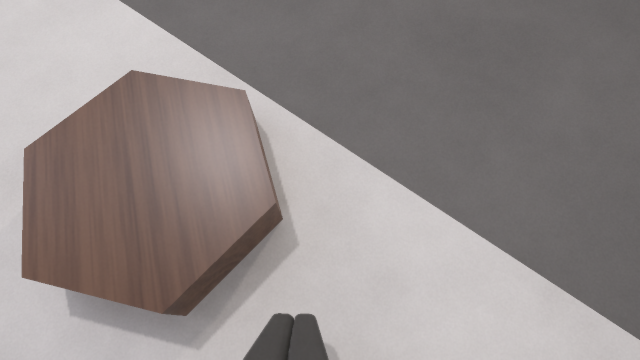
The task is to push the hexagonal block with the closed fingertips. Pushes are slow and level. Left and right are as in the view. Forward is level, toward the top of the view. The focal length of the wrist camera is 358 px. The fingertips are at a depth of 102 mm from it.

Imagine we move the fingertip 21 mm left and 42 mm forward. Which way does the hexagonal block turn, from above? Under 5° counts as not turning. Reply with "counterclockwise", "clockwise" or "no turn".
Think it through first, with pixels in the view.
The push goes from (294, 328) to (235, 192).
In the view, it goes mostly up.
The center of mass is at (157, 184).
The push's line passes right of the center of mass.
Pushing up, right of the center of mass, turns it counterclockwise.
Answer: counterclockwise
